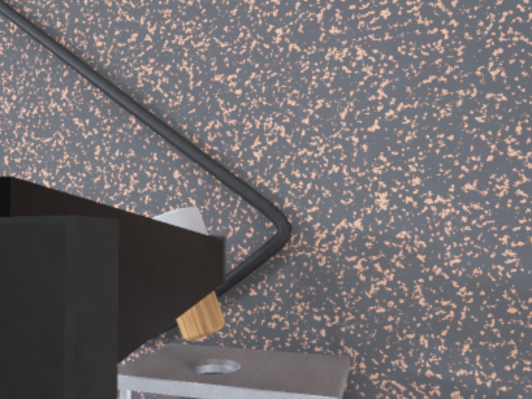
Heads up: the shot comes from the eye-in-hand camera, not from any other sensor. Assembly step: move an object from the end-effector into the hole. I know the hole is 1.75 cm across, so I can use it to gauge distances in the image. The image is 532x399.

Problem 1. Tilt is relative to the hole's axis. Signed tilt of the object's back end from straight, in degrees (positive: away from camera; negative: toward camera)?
+3°
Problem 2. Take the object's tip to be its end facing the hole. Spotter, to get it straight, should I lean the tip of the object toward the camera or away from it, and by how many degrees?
Away from the camera, 3°
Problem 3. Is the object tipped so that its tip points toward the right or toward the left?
Its tip points toward the right.
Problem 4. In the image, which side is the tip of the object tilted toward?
Right
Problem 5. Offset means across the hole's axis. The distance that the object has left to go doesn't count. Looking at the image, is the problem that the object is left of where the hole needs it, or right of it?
It's left of it.
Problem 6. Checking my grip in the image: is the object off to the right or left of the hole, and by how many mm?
Left, 3 mm
